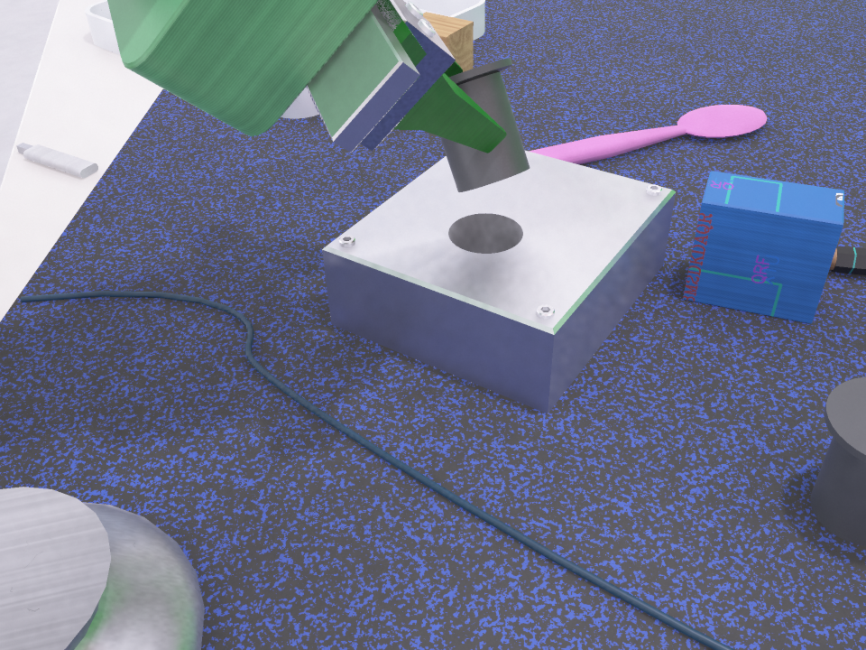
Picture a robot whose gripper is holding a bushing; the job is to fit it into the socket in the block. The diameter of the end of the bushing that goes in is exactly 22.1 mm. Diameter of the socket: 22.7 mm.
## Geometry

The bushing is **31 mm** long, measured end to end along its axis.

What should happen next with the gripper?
Swing the bushing's top 19 deg right and 25 deg toward the camera, pivoting on its leading end. Shift the bushing 2.1 mm left and 2.4 mm toward the camera. Then guide it straight in.

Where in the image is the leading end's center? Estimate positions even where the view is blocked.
(493, 179)

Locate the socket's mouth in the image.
(485, 232)

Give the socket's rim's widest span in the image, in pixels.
74 px

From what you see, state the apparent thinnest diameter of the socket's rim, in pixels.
40 px

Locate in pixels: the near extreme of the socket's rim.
(485, 253)

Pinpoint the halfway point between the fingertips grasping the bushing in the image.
(475, 109)

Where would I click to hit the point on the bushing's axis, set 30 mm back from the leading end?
(461, 79)

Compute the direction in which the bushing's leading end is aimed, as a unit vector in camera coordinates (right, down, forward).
[0.32, 0.92, 0.21]

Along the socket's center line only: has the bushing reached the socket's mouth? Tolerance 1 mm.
no

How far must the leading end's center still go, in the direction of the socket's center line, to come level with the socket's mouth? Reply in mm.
16.7 mm

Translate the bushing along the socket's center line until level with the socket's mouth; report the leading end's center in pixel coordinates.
(492, 228)

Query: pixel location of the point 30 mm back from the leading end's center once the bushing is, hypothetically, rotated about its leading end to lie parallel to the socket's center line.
(496, 81)
